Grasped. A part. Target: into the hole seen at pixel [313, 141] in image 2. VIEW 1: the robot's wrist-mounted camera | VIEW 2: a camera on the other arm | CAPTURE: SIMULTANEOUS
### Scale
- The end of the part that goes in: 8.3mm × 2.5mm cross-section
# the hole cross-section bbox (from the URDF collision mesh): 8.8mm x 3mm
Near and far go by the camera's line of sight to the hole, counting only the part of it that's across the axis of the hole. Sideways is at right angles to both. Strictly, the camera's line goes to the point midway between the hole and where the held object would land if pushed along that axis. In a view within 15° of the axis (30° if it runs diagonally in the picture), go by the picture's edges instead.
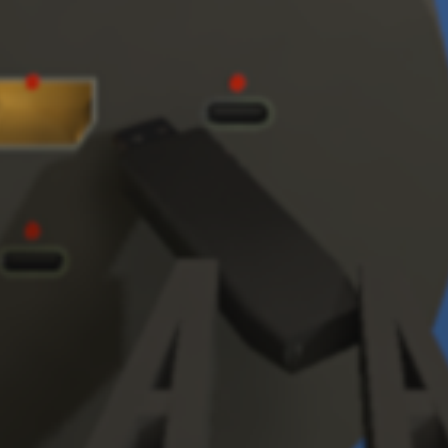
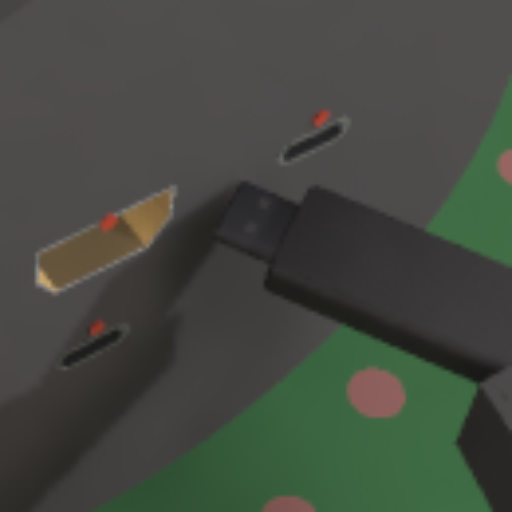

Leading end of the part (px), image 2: (227,209)
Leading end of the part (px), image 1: (139,131)
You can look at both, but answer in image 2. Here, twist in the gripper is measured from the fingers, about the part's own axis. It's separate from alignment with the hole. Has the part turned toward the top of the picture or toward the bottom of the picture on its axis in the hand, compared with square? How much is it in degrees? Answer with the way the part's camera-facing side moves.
1.0 degrees down
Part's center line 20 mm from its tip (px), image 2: (400,284)
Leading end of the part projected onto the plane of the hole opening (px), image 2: (216,196)
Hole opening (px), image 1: (237,113)
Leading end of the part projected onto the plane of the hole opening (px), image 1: (141,123)
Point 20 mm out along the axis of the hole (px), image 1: (231,198)
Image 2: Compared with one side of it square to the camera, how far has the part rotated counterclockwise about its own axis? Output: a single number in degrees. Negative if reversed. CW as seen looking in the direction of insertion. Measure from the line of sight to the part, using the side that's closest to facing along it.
-34.8
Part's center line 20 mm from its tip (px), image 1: (208,208)
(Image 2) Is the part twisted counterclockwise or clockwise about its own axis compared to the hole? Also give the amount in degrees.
1.3 degrees counterclockwise
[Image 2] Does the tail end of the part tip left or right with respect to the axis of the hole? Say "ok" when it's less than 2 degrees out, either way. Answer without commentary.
Right
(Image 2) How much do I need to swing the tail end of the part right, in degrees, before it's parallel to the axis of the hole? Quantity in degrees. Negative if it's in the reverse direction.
-26.0
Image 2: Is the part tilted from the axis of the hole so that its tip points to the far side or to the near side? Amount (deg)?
17.7 degrees to the near side
